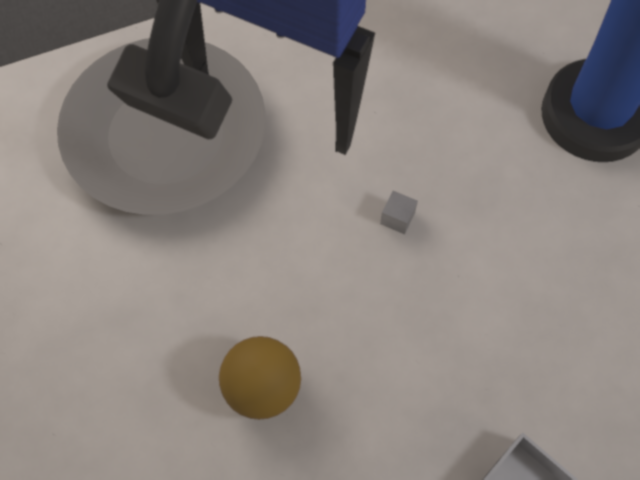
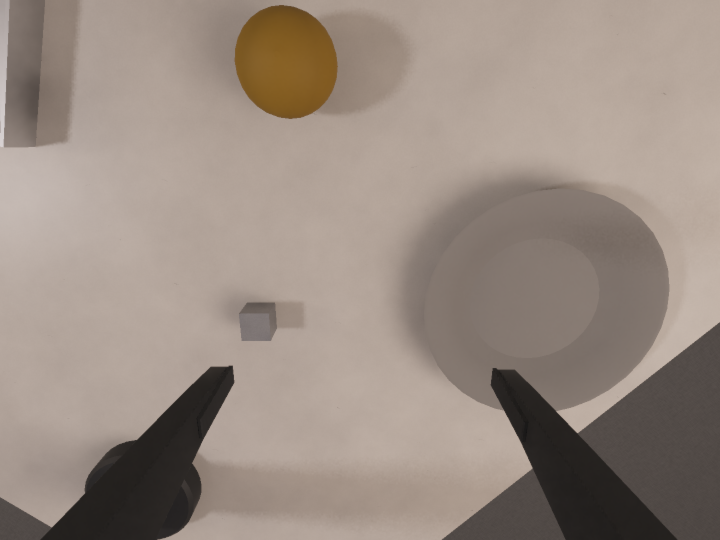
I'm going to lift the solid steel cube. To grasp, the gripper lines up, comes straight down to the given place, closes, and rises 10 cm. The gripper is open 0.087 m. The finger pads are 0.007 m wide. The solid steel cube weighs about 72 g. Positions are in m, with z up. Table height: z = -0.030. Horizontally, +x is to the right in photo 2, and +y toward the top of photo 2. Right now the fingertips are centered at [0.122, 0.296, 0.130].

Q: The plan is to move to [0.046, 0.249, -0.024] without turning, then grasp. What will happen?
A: It's held firmly, and lifts cleanly.

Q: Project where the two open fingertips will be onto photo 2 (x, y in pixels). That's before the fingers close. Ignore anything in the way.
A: [201, 316] and [318, 317]

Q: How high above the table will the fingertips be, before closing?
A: 0.006 m

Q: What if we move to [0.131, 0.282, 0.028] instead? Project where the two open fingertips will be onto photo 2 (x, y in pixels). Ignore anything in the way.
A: [304, 301] and [452, 302]

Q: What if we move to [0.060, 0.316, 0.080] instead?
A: [124, 273] and [320, 275]

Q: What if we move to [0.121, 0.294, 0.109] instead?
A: [249, 348] and [472, 351]

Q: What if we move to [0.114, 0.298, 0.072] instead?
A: [253, 304] and [436, 305]
